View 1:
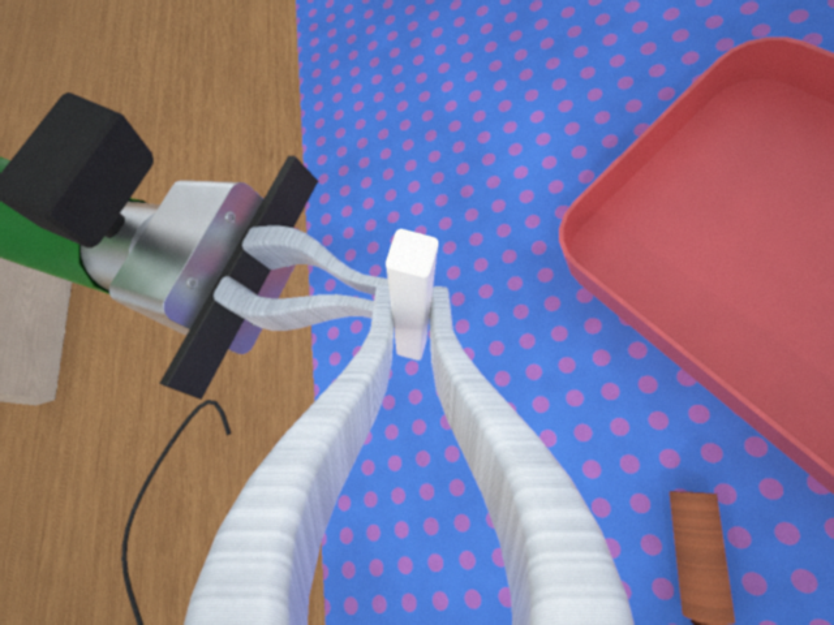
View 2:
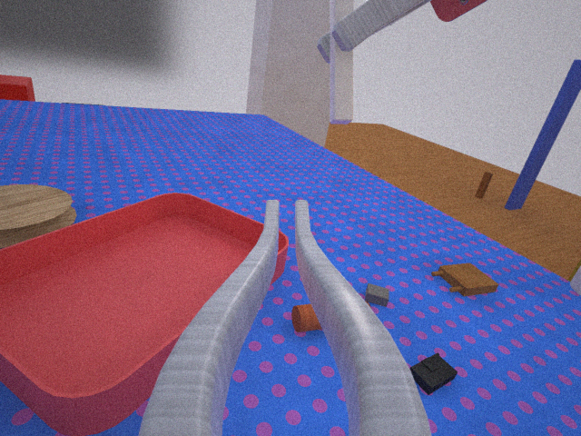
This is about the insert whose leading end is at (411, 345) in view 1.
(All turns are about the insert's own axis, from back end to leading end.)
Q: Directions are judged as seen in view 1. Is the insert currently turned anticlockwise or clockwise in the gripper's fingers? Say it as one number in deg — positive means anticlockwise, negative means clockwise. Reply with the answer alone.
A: -16
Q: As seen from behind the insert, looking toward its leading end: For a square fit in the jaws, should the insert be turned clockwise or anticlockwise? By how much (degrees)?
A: Anticlockwise, 16 degrees
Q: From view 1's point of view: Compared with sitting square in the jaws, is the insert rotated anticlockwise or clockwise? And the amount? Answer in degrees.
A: Clockwise, 16 degrees
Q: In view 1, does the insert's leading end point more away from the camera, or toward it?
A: Away
